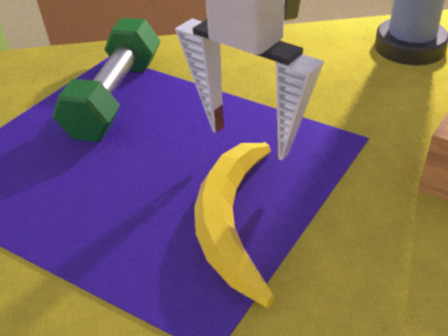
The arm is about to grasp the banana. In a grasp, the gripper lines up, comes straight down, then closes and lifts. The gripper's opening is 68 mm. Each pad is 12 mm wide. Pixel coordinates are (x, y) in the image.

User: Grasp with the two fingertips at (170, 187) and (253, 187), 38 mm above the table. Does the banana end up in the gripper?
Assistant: No
